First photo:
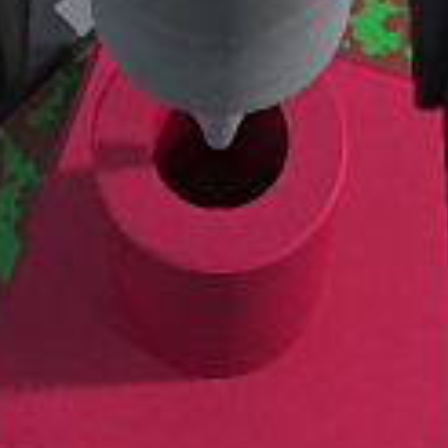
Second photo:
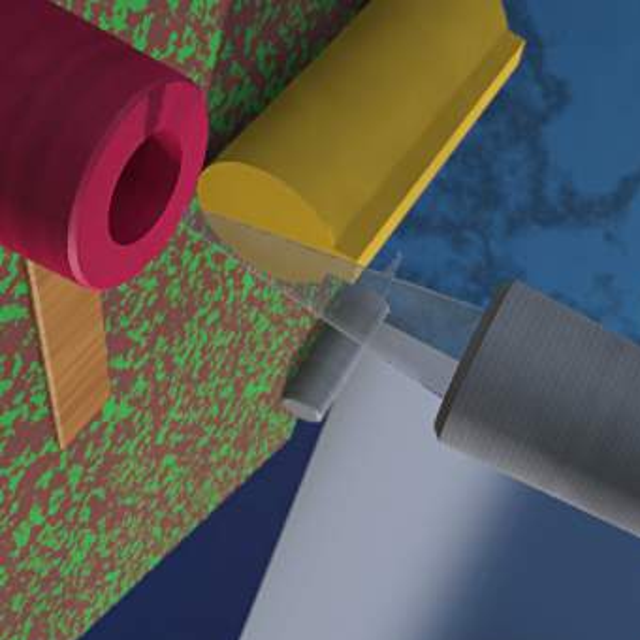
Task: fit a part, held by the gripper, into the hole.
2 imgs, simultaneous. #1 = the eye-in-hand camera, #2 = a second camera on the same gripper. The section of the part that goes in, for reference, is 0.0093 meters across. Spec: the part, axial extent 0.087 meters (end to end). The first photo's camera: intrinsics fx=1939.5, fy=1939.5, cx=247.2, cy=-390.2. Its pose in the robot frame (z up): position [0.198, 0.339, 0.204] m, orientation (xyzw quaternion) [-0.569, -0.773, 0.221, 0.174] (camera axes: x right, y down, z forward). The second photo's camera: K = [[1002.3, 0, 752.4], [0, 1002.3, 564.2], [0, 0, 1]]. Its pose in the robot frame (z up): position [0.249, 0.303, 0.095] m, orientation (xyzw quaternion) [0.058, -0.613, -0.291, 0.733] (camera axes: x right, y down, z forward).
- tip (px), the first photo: (218, 136)
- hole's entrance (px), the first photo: (219, 139)
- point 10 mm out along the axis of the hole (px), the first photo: (219, 96)
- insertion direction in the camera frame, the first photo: [-0.02, 0.54, 0.84]
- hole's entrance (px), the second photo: (146, 188)
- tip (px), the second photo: (184, 214)
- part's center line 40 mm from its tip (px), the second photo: (608, 427)
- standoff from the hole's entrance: 4 mm
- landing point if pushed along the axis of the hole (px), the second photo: (140, 191)
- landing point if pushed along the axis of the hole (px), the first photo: (218, 151)

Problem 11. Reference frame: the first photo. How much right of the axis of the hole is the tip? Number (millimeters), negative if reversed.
0

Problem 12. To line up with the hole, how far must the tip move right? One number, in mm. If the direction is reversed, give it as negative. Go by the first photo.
0

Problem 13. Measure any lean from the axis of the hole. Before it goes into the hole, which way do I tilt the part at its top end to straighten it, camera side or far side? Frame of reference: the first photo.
Camera side

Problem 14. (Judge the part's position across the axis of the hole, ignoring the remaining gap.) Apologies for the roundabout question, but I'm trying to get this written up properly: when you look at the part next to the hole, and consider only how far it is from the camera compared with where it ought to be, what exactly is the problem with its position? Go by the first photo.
It's too close to the camera

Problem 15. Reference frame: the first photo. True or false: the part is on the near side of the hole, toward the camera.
True

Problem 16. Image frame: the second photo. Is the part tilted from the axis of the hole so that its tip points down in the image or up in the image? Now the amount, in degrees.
down, 1.3 degrees
